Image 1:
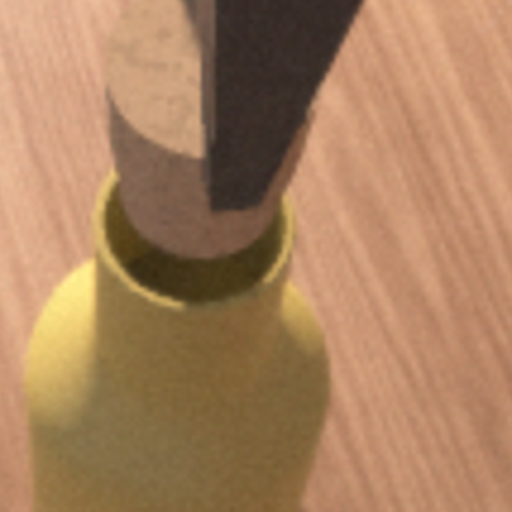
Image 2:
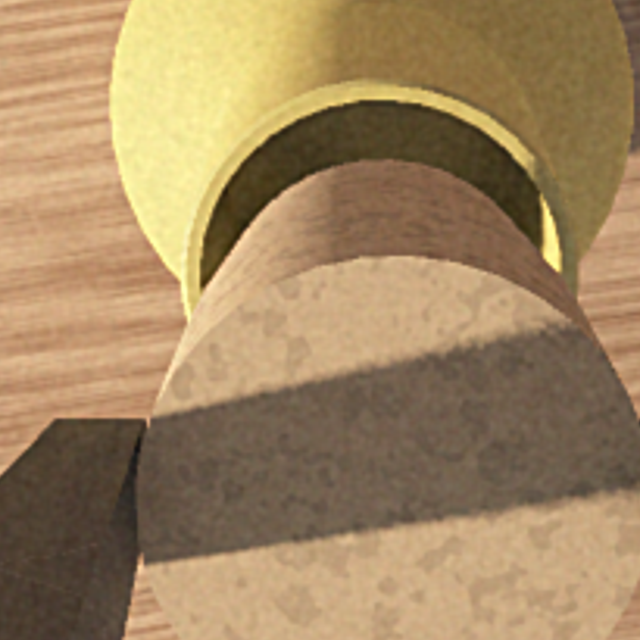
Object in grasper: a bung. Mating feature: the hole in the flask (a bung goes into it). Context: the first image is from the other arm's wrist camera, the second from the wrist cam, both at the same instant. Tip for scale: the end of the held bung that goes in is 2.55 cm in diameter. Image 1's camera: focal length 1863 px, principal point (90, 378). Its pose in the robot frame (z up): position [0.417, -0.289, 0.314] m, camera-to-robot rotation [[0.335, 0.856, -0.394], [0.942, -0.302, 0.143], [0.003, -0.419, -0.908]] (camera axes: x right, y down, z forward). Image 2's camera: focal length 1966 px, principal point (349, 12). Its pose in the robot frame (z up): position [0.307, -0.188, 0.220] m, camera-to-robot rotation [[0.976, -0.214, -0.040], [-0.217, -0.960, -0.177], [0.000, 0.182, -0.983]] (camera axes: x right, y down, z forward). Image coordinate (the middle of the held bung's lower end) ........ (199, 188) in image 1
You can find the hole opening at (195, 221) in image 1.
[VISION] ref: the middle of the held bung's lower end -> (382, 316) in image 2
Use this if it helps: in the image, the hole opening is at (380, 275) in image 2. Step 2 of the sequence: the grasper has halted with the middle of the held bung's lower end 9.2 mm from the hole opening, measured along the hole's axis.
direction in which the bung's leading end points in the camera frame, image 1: [-0.01, 0.42, 0.91]
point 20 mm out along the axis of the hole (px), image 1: (203, 146)
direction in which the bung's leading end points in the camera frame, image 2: [0.00, -0.18, 0.98]
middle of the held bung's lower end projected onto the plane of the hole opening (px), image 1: (195, 221)
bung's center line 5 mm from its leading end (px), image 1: (201, 169)
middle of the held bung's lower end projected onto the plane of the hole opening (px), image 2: (380, 274)
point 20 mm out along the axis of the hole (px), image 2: (385, 377)
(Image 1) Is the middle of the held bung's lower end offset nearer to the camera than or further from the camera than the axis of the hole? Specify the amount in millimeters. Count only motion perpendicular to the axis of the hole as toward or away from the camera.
0.0 mm
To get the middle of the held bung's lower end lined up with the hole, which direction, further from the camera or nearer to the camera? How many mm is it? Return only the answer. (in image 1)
0.0 mm
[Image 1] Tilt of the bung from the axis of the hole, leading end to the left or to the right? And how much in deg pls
0°
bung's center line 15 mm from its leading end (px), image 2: (387, 399)
